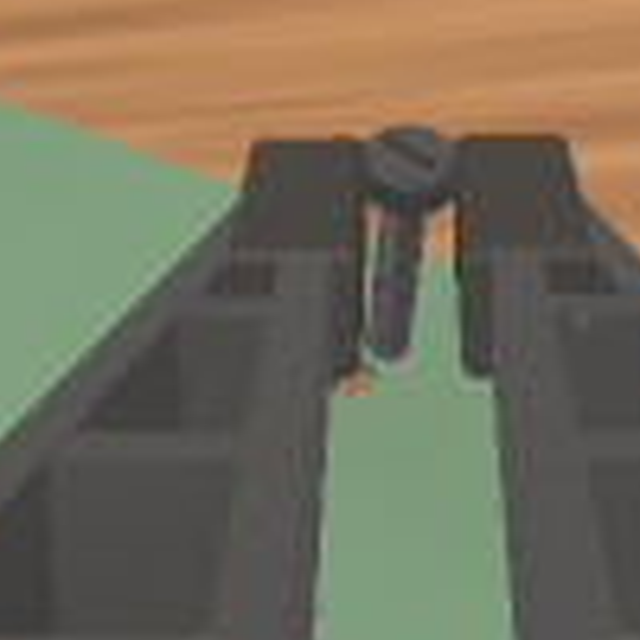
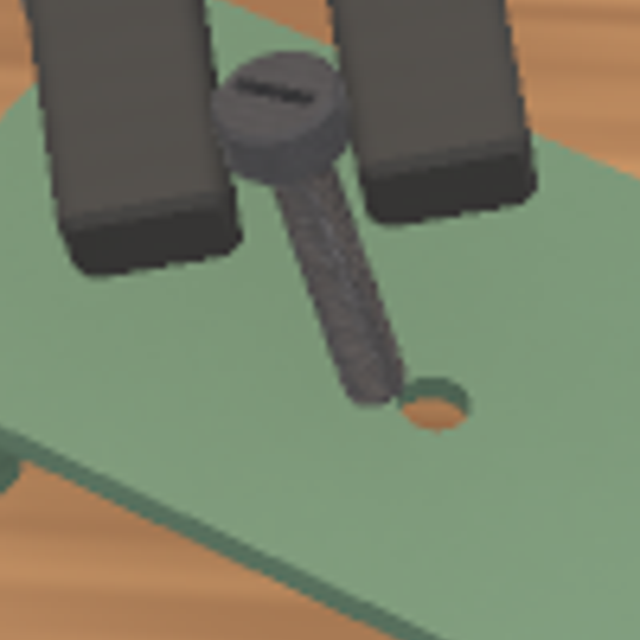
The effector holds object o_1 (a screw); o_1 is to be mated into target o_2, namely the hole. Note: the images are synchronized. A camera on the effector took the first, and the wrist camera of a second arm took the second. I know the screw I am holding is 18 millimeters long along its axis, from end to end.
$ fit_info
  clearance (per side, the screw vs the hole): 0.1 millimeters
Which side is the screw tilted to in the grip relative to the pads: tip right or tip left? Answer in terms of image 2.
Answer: right
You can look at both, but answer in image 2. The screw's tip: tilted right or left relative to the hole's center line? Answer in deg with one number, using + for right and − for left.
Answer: 18
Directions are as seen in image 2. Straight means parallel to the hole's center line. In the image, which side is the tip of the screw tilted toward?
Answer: Right
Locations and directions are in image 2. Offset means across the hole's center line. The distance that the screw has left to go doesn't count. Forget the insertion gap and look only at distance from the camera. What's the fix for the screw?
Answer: Move it away from the camera.
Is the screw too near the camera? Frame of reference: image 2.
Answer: Yes
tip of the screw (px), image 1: (387, 343)
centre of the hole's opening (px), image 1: (352, 377)
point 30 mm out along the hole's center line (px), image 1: (236, 35)
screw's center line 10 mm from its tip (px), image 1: (400, 241)
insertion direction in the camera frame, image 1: [0.22, 0.79, 0.58]
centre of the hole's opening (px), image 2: (434, 403)
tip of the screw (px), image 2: (376, 384)
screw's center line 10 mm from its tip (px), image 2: (320, 225)
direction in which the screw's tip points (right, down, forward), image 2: [0.30, 0.72, 0.62]
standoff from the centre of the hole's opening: 2.0 mm
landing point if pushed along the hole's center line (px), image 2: (372, 415)
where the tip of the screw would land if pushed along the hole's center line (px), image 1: (393, 364)
